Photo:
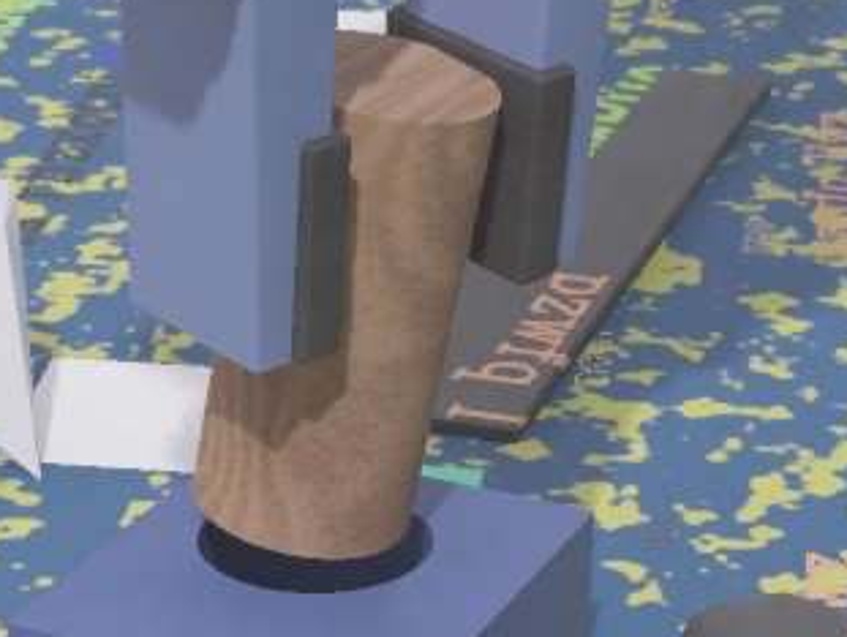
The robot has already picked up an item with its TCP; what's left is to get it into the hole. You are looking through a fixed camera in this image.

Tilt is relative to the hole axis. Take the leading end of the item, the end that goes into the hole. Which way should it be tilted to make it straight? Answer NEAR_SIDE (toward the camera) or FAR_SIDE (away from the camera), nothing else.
NEAR_SIDE
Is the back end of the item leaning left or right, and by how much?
Right, 10°
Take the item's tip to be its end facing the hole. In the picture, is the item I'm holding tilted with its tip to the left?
Yes
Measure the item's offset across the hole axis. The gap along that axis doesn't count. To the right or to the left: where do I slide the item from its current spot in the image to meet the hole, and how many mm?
To the right, 1 mm
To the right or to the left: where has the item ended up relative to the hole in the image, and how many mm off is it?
To the left, 1 mm
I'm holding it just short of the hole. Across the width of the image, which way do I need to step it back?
To the right.
